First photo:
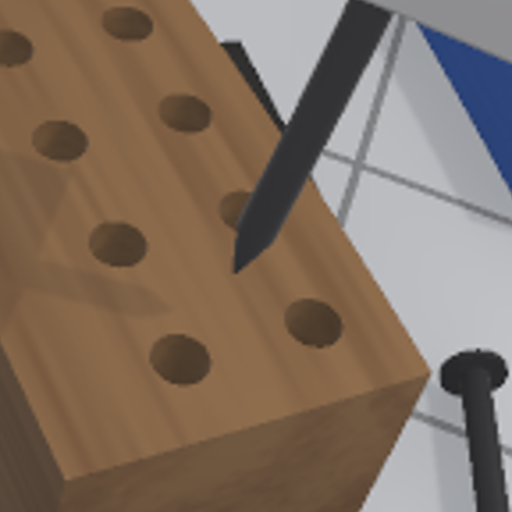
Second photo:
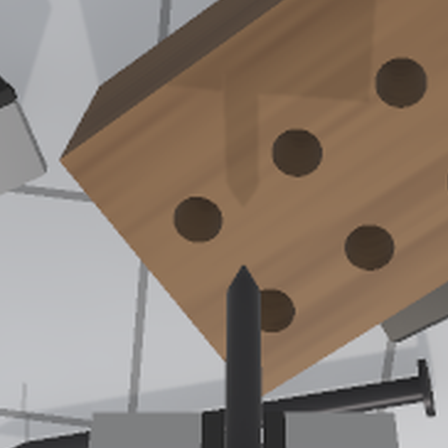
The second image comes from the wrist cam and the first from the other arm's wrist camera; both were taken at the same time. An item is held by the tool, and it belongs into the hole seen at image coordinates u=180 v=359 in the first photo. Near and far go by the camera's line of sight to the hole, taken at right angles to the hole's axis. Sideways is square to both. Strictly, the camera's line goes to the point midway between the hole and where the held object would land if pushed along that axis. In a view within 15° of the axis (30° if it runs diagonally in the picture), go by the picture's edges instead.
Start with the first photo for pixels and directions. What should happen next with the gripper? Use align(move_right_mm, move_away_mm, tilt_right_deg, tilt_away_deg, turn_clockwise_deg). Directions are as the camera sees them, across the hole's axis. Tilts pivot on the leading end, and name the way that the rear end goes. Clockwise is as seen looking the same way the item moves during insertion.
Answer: align(-2.5, -6.3, -8, -5, 0)
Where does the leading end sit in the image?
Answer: (234, 271)
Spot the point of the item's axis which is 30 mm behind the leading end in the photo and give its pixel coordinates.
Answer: (356, 36)
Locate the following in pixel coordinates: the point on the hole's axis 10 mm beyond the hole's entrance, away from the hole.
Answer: (199, 294)
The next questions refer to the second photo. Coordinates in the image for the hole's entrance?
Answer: (197, 219)
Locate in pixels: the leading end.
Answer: (243, 266)
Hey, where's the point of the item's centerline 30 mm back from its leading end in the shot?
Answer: (243, 422)
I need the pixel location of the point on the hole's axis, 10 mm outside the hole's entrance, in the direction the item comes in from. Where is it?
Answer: (188, 252)
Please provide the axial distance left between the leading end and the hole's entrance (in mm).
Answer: 7 mm
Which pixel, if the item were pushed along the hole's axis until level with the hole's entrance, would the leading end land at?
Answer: (248, 242)
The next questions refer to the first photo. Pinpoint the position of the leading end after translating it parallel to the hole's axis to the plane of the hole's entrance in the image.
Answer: (220, 318)
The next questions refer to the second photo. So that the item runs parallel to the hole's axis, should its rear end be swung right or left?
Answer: Left
